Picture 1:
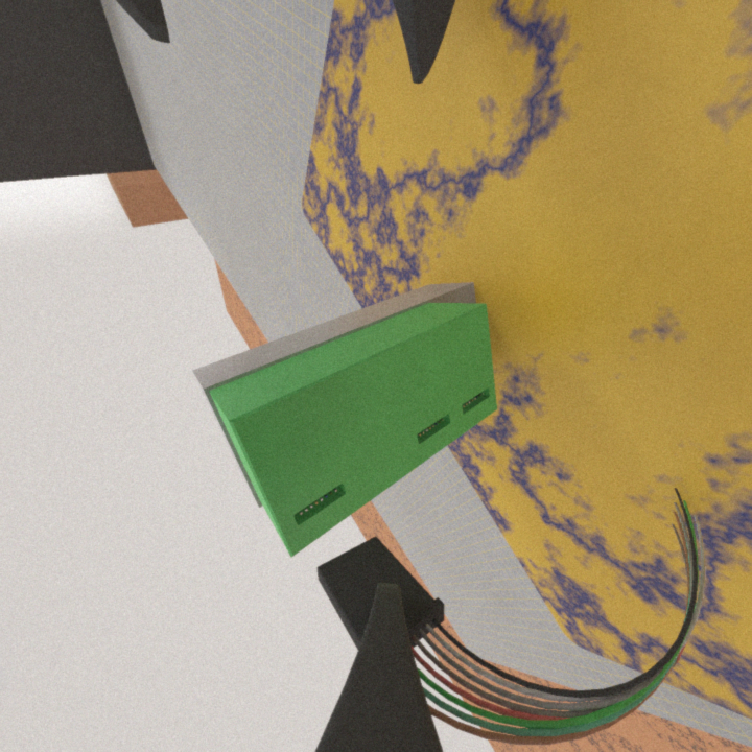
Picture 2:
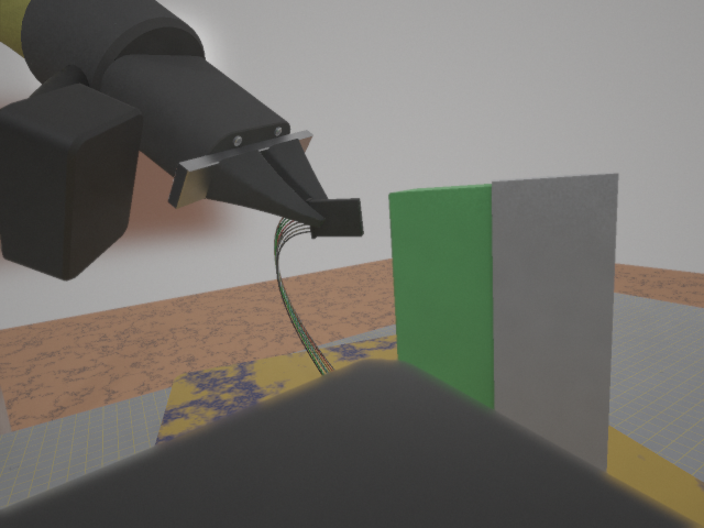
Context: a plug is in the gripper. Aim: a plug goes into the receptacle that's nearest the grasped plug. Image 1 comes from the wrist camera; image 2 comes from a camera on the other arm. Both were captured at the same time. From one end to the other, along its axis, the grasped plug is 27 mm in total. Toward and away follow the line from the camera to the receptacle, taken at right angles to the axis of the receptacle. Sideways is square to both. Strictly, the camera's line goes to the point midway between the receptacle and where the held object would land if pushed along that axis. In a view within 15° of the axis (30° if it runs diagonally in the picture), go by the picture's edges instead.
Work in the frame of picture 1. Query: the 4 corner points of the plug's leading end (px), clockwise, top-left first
[316, 566], [375, 534], [376, 547], [317, 580]
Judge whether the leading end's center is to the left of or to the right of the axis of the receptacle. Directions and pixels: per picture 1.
left
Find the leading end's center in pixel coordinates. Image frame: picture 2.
[361, 217]
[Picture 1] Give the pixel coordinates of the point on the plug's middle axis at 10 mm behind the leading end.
[366, 581]
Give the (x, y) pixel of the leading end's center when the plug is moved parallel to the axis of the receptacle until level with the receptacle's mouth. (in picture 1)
[312, 509]
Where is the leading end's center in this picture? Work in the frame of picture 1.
[348, 556]
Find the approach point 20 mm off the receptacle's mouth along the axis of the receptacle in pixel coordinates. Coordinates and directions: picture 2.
[370, 224]
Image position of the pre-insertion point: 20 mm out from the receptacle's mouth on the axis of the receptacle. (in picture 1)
[349, 538]
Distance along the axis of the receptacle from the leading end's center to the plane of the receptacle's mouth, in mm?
24.8 mm
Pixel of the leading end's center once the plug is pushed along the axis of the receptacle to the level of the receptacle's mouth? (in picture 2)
[410, 215]
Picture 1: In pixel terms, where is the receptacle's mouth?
[321, 503]
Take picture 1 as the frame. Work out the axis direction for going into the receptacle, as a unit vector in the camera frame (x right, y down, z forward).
[-0.56, -0.18, 0.81]
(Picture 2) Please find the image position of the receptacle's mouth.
[410, 222]
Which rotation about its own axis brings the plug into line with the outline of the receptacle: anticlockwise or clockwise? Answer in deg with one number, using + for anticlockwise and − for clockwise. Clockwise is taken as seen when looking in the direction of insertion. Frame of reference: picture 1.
12.5
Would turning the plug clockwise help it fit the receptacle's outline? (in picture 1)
No.
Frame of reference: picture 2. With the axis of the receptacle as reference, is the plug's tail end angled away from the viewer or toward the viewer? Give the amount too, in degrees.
1.3° toward
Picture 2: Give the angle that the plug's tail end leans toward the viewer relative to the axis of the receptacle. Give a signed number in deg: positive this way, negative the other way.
1.3
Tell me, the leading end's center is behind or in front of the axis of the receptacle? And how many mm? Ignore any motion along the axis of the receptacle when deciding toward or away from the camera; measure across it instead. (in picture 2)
0.2 mm in front
